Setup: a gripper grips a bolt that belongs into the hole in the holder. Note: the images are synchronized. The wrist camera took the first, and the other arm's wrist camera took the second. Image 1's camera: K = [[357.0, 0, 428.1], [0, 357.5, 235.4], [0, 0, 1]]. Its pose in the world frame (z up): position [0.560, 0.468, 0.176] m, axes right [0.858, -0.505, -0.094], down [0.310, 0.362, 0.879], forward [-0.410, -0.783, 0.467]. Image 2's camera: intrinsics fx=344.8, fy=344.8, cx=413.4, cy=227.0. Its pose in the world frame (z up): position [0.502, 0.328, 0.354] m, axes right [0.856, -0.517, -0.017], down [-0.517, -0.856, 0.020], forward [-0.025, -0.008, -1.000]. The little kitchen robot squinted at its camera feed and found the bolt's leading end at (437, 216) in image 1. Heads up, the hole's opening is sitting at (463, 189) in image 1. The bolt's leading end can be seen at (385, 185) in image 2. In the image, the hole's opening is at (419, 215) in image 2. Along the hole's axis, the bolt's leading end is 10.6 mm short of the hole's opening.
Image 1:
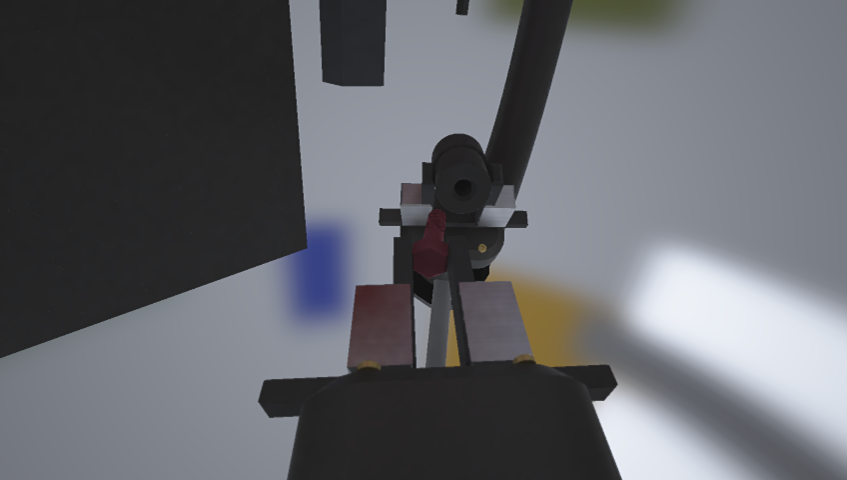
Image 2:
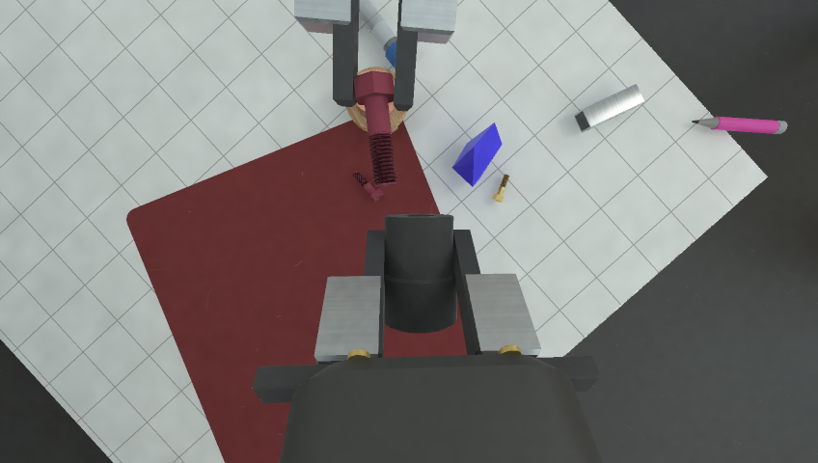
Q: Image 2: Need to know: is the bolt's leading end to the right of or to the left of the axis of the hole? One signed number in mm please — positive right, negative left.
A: -11.5

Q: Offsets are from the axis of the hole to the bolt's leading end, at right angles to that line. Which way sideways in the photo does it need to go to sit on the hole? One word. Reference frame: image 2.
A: right

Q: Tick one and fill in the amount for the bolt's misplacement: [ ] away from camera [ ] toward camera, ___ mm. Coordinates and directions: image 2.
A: Toward camera, 8.5 mm

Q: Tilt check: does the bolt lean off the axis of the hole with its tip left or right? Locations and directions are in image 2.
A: right

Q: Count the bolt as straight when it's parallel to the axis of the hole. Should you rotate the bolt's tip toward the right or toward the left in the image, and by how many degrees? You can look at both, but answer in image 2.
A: Toward the left, 6.0°
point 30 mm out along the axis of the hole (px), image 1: (470, 223)
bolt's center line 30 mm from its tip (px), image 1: (430, 255)
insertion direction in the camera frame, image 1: [0.00, -0.53, 0.85]
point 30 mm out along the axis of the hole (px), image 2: (418, 130)
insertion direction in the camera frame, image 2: [0.00, 1.00, 0.09]
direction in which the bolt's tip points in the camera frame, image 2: [0.11, 0.99, 0.06]
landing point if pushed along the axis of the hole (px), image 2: (386, 217)
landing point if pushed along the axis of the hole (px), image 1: (436, 205)

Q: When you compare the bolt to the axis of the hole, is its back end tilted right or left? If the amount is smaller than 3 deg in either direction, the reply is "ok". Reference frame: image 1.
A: left
